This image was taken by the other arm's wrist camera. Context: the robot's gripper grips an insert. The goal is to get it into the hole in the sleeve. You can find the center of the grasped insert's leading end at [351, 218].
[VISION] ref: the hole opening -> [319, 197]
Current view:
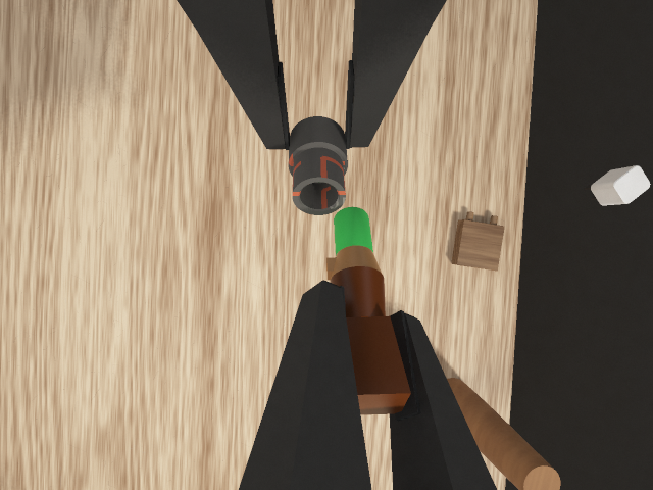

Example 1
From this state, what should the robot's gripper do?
Move the insert 9.3 mm left and 9.1 mm to the near side. Then guide it straight in.
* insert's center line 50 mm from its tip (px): [365, 378]
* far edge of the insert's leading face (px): [351, 229]
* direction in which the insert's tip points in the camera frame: [-0.03, -0.79, 0.61]
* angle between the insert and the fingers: 0°
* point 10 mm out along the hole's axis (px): [319, 222]
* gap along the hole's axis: 1.0 mm
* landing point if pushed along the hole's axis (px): [350, 215]
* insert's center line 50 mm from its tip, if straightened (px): [365, 378]
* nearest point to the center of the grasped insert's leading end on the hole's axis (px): [319, 199]
